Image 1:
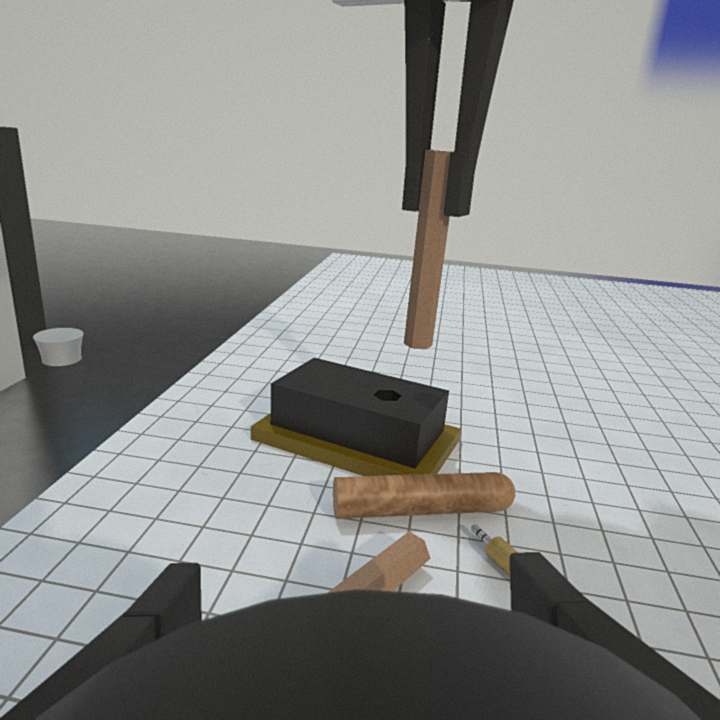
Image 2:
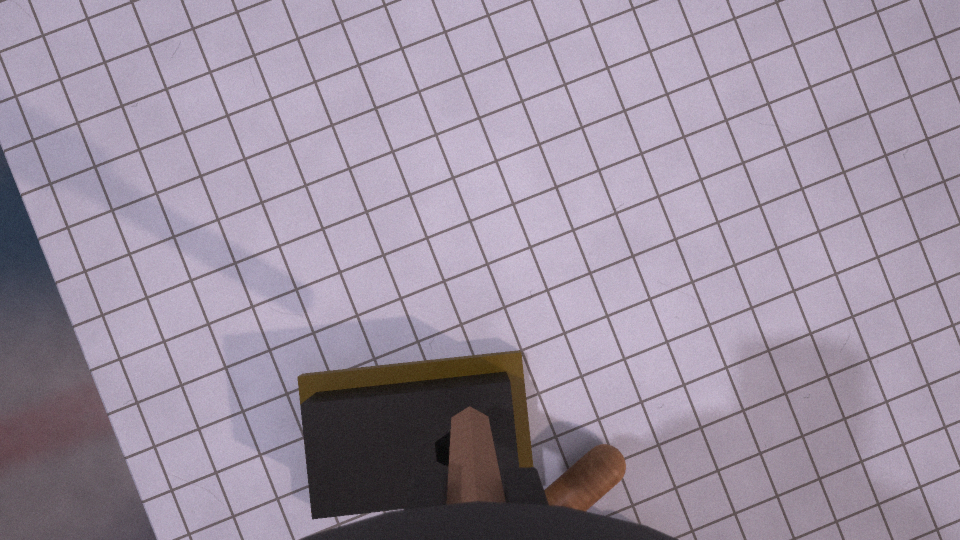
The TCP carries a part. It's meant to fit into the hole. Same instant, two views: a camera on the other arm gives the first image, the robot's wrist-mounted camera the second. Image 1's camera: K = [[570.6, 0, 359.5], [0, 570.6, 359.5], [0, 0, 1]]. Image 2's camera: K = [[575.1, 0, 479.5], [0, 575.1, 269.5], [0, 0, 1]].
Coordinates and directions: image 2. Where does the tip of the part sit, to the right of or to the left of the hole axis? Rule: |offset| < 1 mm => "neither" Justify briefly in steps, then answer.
Tip at (470,427), hole at (452,450)
Gap along the axis ≈ 26.7 mm
Pushed straight in, it lands at (469,410)
Its miss has a component of 15.8 px to the right
Scale that way ≈ 2.39 px/mm
Offset = 15.8 / 2.39 = 6.6 mm
So: Right
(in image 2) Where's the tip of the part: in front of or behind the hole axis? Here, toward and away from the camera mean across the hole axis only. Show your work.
Image 2: tip at (470,427), hole at (452,450)
Image 1: tip at (417,344), hole at (387,395)
Let g be the gap along the axis, d the offset away from image 2's camera, and s the offset to the right in image 2
s ≈ 6.6 mm
In image 2 it looks -8.5 mm out along the axis: 0.29 g + 0.96 d - 0.04 s = -8.5
In image 1 it looks 29.0 mm out along the axis: 0.91 g - 0.37 d - 0.2 s = 29.0
Solving: g = 26.6 mm, d = -16.6 mm
So: In front
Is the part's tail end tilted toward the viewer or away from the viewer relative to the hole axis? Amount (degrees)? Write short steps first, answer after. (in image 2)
Tip at (470,427)
50 mm back along its center line: (473,473)
If it were straight, that would be at (470,473)
The difference has a component of 0.3 px toward the viewer
At about 3.51 px/mm, that's 0.3 / 3.51 = 0.1 mm
Its tail end leans asin(0.1 / 50) = 0° that way
So: 0°
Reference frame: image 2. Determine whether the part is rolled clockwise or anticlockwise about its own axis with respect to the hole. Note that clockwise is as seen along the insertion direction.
Clockwise
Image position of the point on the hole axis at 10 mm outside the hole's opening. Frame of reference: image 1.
(389,378)
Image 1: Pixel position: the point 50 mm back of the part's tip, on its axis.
(429,253)
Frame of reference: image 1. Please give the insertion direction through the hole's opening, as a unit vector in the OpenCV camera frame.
[-0.07, 0.93, 0.37]
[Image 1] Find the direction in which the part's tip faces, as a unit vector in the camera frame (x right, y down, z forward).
[-0.08, 0.92, 0.37]
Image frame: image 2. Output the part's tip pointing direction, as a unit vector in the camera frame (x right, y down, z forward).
[-0.04, 0.01, 1.00]
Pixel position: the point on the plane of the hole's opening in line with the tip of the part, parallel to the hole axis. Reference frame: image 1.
(413,389)
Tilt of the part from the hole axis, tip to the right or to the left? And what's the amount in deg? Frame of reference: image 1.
Left, 1°
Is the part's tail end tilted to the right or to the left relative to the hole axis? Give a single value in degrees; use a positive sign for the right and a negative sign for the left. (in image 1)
1
